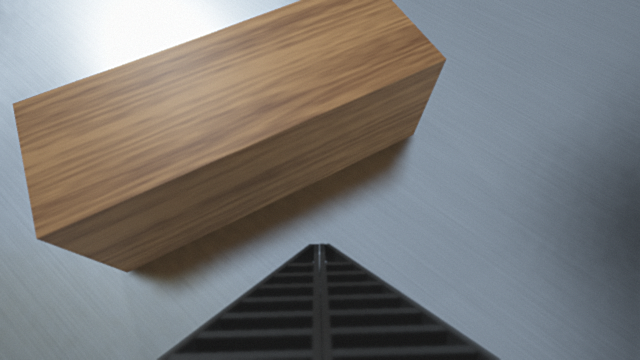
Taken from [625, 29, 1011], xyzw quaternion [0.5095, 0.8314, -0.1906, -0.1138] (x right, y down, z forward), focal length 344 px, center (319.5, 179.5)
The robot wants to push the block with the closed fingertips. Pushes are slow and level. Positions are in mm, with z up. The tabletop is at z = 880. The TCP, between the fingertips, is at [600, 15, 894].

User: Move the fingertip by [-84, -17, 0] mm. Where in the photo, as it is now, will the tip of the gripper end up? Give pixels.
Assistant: [370, 69]

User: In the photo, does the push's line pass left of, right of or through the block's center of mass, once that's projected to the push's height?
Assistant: Right of it

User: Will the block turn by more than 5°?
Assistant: Yes.

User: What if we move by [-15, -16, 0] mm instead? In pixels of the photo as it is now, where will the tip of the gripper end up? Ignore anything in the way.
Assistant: [300, 196]
